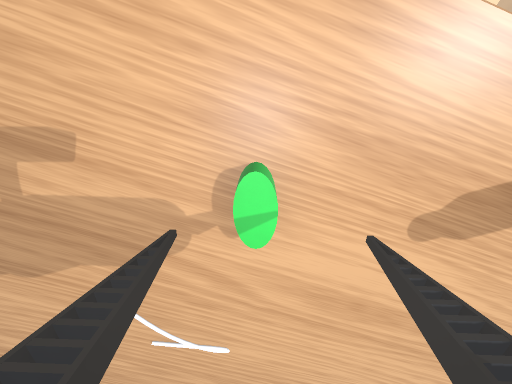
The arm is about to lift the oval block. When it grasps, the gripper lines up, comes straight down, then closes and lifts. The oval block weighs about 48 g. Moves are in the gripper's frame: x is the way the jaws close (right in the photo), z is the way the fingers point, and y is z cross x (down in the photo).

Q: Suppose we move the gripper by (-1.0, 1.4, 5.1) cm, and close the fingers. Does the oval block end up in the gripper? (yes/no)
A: no
